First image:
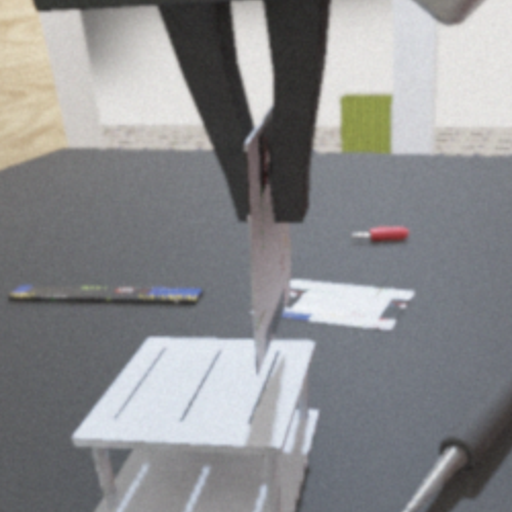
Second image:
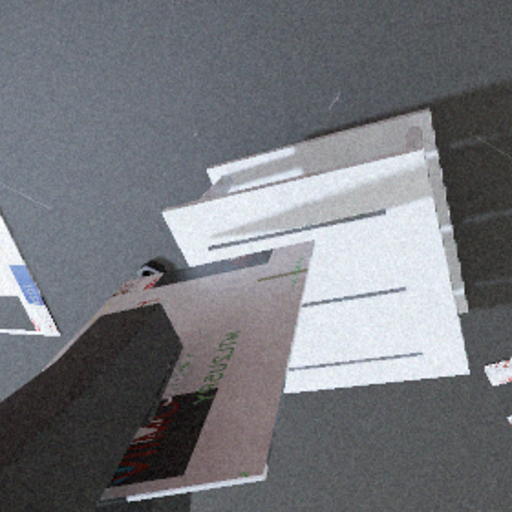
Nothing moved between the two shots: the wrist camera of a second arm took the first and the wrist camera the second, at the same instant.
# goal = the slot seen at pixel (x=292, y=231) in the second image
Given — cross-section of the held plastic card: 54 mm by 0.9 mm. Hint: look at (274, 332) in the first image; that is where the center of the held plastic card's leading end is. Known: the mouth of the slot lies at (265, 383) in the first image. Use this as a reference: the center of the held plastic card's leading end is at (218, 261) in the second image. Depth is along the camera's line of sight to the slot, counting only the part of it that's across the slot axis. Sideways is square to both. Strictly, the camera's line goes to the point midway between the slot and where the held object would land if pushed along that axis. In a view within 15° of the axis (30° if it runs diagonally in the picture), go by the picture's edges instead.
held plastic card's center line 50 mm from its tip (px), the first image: (271, 216)
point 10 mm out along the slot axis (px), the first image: (262, 360)
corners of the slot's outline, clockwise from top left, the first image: (276, 351), (279, 351), (251, 422), (247, 422)
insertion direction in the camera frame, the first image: [0.05, 0.86, 0.51]
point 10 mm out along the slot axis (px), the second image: (282, 248)
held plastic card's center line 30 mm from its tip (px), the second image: (187, 312)
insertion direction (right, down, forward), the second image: [0.17, -0.61, 0.78]
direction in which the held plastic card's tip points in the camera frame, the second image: [0.02, -0.50, 0.87]
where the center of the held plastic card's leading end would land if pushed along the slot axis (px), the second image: (234, 239)
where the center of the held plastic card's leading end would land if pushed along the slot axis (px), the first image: (277, 361)
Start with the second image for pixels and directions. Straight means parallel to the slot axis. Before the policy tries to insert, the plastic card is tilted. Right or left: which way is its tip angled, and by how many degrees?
Left, 2 degrees
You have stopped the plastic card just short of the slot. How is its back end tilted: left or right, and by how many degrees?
Right, 2°
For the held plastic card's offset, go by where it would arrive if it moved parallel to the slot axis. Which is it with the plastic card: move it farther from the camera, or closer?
Move it closer to the camera, 13 mm.
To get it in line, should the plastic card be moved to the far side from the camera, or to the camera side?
To the camera side, 13 mm.
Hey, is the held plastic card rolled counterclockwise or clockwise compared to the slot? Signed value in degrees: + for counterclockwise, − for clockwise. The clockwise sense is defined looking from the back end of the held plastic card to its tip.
-3
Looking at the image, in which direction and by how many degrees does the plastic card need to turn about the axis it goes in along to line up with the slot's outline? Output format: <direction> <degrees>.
counterclockwise 3
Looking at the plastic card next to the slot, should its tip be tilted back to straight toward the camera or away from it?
Its tip should be tilted back toward the camera.
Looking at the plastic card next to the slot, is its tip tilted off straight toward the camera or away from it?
Its tip is tilted off away from the camera.
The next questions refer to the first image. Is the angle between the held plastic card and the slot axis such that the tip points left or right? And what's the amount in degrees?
left, 3 degrees
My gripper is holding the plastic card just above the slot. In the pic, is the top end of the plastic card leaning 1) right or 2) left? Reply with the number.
1
